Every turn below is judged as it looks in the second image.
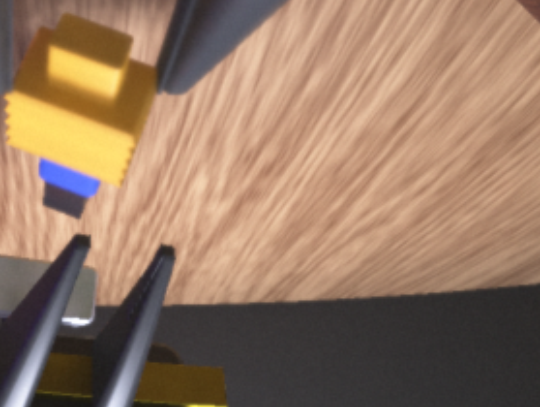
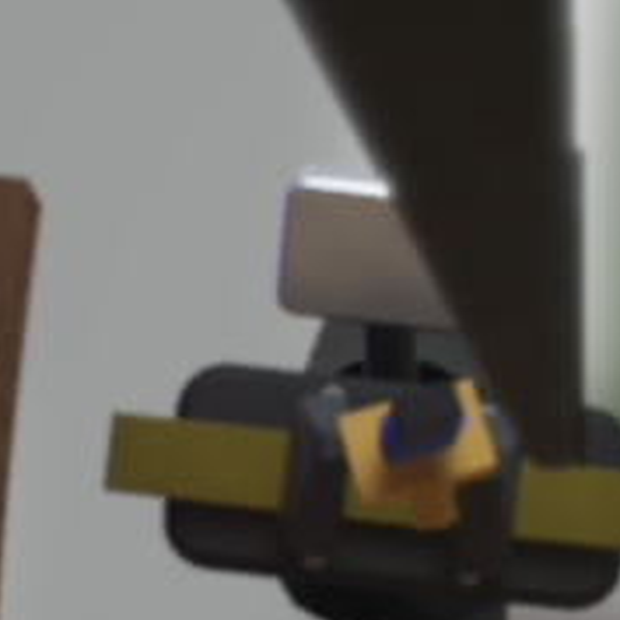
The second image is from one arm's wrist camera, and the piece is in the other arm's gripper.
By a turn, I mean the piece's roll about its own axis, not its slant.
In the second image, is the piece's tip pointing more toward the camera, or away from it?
Toward
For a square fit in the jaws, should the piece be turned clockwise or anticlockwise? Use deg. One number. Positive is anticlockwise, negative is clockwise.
-23
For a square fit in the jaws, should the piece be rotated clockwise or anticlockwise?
Clockwise
